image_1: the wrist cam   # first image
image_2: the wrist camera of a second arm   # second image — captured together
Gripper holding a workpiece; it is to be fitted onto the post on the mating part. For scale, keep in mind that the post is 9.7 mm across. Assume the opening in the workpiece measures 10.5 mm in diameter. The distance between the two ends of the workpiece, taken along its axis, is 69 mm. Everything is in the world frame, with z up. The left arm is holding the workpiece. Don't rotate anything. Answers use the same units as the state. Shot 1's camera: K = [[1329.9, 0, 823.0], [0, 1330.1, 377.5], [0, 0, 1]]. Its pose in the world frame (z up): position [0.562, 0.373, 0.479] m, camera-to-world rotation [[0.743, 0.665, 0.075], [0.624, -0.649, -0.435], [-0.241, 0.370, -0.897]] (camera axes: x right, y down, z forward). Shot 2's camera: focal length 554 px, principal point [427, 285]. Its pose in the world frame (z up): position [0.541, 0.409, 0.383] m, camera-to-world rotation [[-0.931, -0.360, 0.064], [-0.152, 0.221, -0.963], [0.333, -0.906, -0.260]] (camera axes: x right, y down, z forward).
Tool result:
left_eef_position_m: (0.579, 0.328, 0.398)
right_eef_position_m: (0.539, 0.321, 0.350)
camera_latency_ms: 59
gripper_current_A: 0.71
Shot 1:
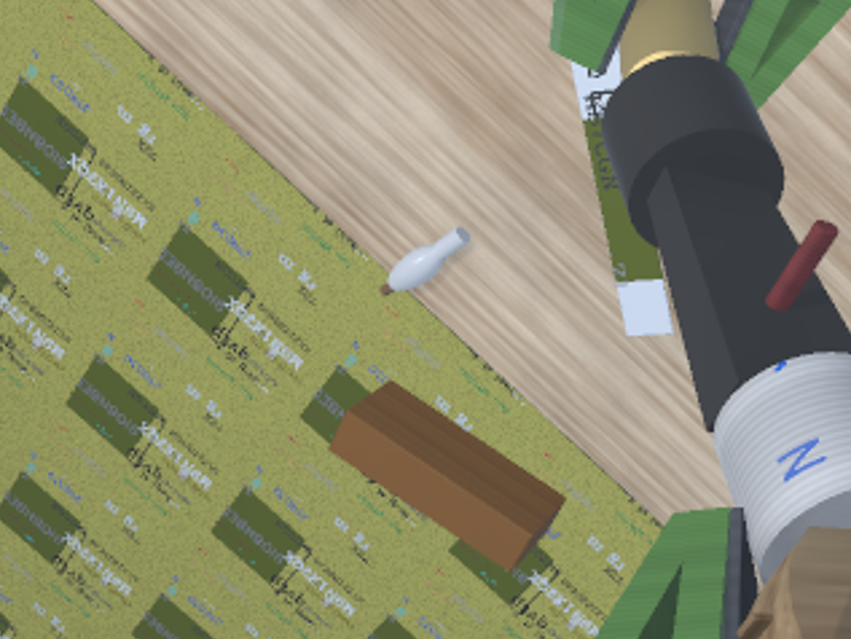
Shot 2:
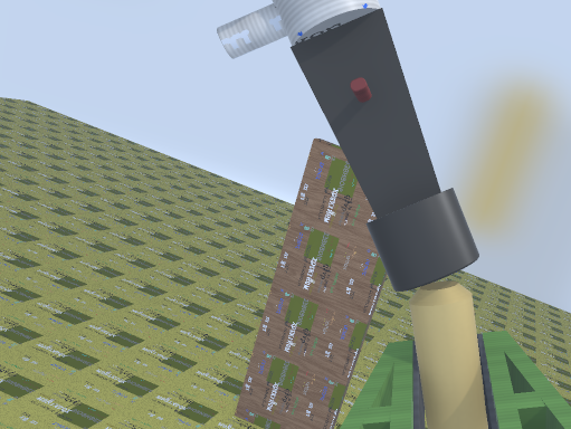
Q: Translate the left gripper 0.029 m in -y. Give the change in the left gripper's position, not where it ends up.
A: (0.000, -0.029, 0.000)
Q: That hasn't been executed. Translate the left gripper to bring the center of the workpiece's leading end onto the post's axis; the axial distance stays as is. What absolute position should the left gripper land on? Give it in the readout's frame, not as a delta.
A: (0.579, 0.328, 0.398)
